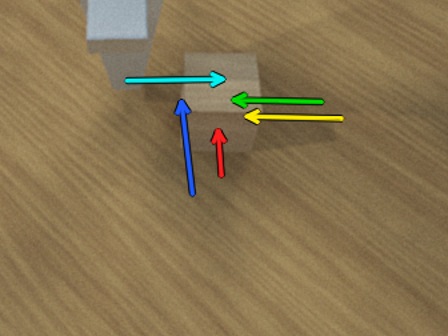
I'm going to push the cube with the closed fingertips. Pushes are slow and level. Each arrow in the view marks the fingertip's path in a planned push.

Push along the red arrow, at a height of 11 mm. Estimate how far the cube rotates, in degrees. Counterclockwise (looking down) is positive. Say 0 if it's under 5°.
0
